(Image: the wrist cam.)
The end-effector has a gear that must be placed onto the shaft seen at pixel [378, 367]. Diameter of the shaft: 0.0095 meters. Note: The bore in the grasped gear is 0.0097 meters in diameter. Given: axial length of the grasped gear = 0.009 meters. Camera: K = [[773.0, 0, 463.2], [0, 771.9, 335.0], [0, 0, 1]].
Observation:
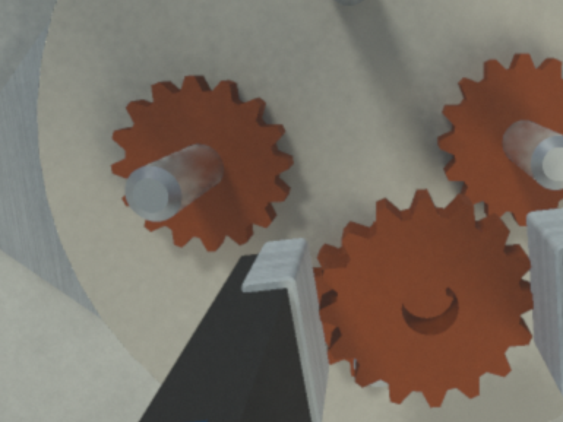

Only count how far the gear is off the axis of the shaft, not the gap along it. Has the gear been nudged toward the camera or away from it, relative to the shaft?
Toward it
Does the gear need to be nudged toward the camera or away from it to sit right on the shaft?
Away from it
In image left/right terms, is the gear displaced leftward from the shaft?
No
